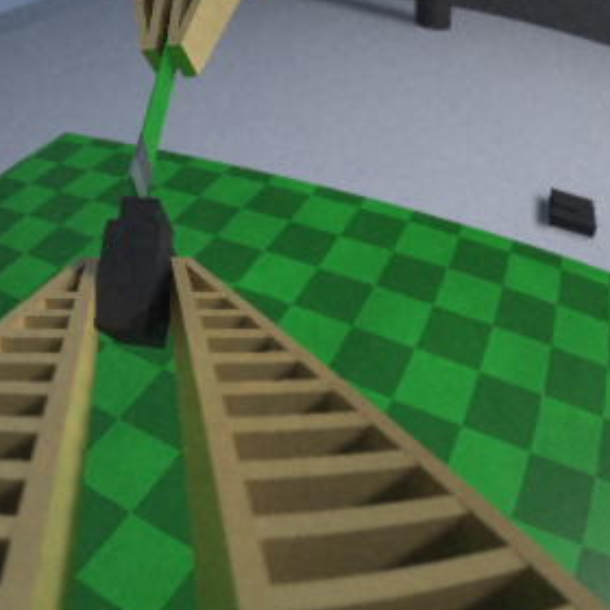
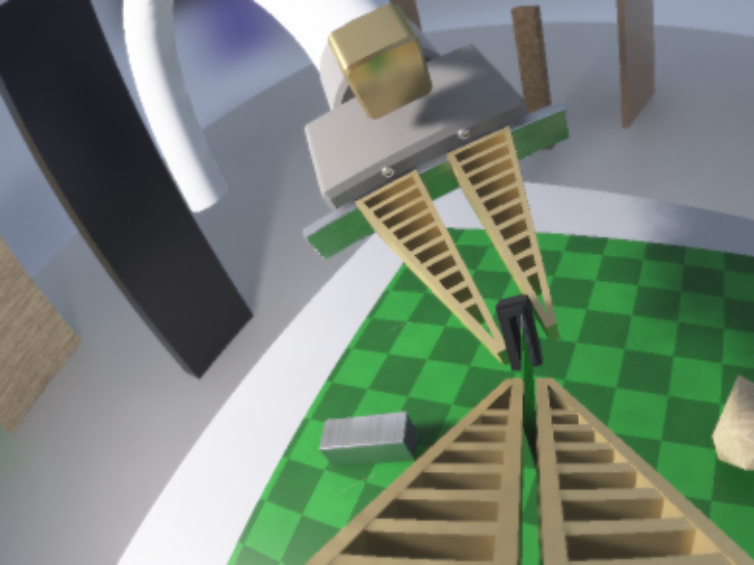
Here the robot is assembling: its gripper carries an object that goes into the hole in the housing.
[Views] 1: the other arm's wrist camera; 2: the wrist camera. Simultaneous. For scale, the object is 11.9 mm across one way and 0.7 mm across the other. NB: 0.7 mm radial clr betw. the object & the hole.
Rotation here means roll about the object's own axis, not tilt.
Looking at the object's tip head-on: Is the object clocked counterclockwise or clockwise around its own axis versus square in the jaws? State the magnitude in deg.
13 deg clockwise
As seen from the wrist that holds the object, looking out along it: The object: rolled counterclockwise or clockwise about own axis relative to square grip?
Counterclockwise
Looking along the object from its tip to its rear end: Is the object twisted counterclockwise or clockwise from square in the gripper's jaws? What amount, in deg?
13 deg clockwise
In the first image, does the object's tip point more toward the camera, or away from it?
Toward
